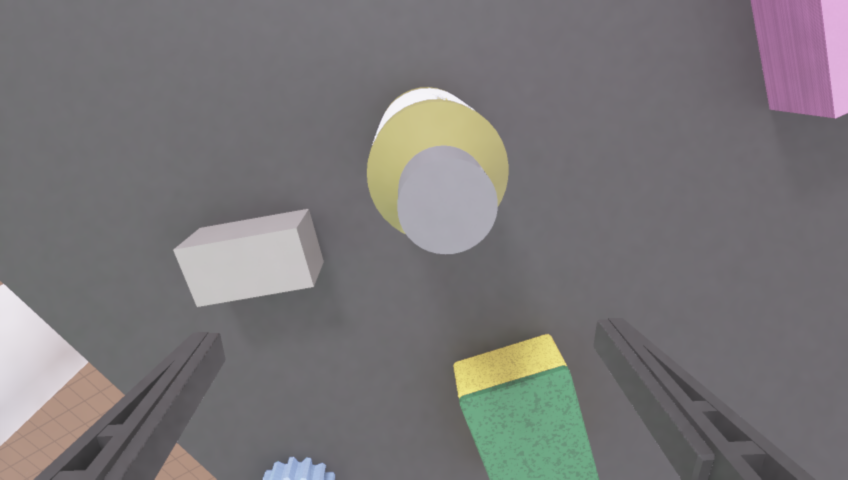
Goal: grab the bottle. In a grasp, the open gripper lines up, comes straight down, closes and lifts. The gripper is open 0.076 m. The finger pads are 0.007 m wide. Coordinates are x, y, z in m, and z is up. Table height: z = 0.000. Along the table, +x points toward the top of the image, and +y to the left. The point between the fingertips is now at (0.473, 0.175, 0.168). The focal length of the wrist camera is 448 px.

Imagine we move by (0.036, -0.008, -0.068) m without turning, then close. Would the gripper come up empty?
Yes

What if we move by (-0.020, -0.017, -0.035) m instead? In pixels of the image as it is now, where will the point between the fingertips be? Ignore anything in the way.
(467, 326)

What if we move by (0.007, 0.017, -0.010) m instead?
(334, 285)
